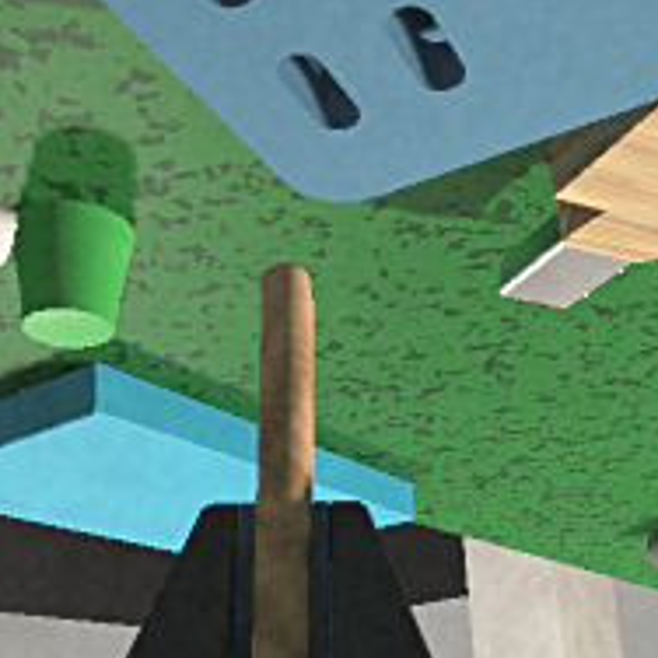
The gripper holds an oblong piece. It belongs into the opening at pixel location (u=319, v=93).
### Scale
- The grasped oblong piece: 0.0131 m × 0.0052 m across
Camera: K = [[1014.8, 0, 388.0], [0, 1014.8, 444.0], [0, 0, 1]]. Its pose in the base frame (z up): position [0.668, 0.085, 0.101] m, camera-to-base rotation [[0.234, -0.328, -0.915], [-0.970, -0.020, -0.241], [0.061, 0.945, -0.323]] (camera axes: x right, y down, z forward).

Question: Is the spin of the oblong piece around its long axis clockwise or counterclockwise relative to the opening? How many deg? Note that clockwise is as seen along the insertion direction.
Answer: clockwise, 27 degrees

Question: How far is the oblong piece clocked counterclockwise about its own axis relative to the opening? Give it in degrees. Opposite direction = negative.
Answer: -27

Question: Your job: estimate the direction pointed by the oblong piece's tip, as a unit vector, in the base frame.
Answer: [-0.05, -0.05, -1.00]

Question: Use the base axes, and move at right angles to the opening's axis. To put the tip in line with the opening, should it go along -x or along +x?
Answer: +x

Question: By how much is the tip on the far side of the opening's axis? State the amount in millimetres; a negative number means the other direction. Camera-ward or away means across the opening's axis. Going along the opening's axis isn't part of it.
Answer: 9.8

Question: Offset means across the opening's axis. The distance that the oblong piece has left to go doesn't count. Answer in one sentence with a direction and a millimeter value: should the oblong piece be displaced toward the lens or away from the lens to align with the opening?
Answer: It should be displaced 9.8 mm toward the lens.

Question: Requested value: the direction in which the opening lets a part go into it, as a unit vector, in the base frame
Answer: [-0.05, -0.05, -1.00]

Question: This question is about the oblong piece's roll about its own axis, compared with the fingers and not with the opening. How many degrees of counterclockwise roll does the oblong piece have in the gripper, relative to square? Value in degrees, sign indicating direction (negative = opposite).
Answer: 0

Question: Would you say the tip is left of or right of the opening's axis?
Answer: left

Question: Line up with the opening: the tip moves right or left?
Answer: right

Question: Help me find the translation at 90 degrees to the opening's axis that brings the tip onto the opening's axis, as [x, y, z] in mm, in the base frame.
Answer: [10.2, -1.8, -0.5]
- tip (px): (288, 289)
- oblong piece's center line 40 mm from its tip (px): (284, 640)
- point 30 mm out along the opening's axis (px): (320, 328)
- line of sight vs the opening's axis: 48 degrees
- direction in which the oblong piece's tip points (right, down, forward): [-0.03, -0.92, 0.38]
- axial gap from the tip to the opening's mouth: 19.6 mm
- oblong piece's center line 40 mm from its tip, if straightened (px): (284, 640)
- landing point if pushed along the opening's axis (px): (290, 149)
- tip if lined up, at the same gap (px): (320, 241)
